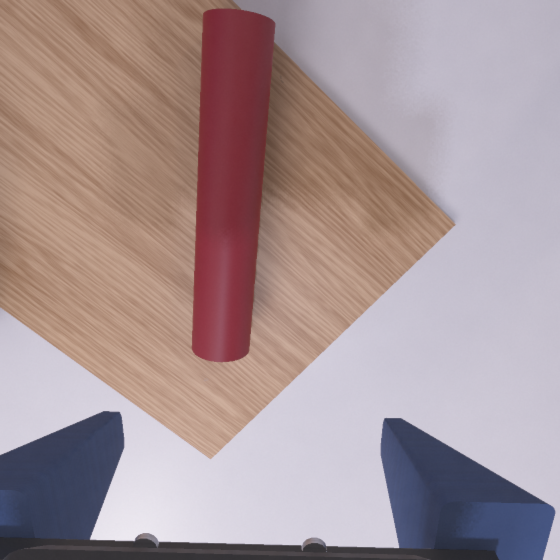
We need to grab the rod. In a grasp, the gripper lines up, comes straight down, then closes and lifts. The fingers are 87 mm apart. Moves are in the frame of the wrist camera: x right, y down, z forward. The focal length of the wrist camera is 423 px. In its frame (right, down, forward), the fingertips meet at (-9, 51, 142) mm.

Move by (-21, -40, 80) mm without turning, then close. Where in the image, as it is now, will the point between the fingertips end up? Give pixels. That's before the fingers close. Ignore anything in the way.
(222, 301)

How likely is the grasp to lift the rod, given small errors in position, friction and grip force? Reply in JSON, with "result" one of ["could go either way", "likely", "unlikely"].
{"result": "unlikely"}

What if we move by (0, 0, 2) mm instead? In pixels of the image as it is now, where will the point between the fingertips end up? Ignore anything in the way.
(252, 430)

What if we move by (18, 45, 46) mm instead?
(299, 497)

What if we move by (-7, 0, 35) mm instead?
(239, 402)

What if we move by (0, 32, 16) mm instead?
(254, 503)
